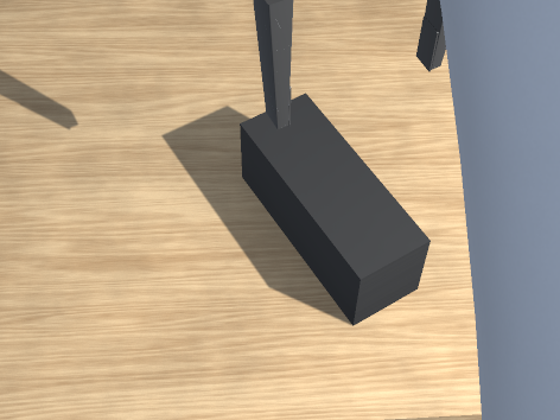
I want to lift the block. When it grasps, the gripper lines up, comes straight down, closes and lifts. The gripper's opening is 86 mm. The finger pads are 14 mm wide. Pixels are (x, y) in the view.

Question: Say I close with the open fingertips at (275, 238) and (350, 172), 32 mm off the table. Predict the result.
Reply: It's held firmly, and lifts cleanly.
